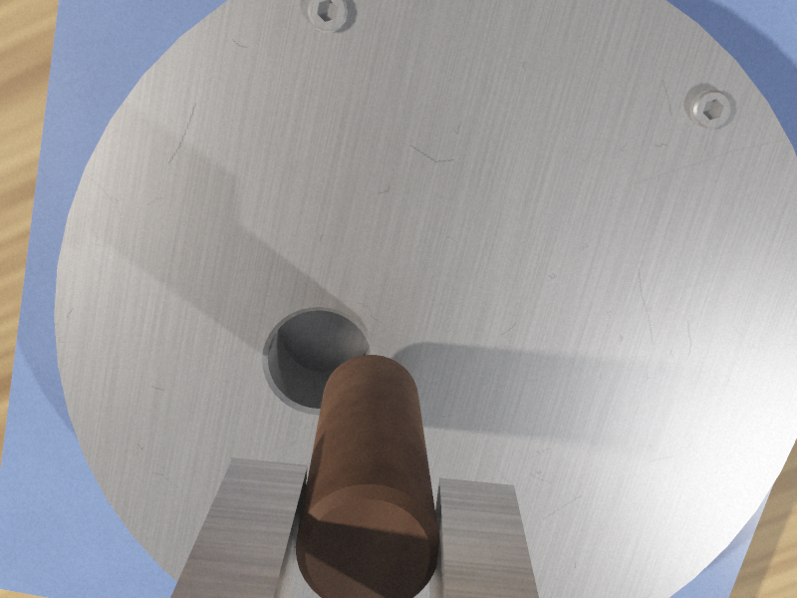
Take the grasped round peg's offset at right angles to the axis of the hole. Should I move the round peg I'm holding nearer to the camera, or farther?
I should move it nearer.
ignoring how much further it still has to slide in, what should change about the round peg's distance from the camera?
make it closer
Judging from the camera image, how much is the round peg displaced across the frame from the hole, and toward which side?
9 mm toward the right
